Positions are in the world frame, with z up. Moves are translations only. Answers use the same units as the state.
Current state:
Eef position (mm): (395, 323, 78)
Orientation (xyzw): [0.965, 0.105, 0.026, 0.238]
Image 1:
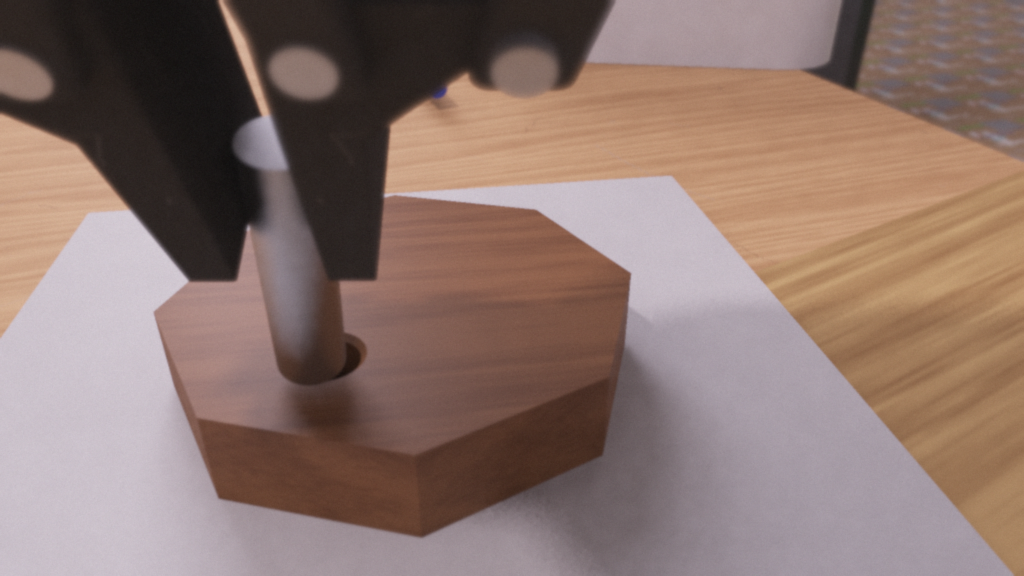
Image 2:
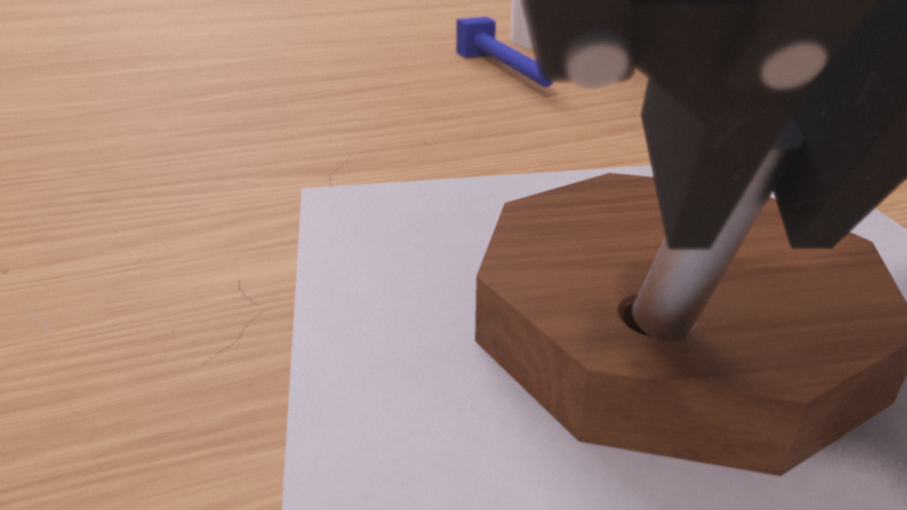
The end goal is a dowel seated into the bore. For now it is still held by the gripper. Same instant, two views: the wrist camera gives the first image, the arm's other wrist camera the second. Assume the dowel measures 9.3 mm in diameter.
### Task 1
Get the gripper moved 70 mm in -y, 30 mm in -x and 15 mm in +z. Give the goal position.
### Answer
(365, 253, 93)
